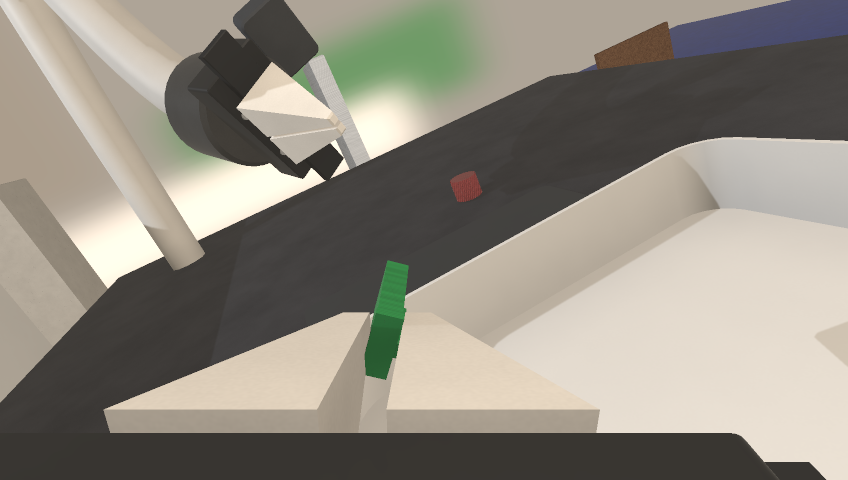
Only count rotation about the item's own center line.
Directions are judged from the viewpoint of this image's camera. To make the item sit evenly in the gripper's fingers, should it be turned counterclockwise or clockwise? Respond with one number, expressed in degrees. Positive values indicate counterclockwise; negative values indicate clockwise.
+15.2
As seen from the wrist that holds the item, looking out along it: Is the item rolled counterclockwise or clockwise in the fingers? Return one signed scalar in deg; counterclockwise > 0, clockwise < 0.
-15.2
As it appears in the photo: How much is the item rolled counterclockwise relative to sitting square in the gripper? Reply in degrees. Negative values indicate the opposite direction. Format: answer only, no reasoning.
-15.2
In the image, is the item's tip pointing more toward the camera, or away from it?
Away
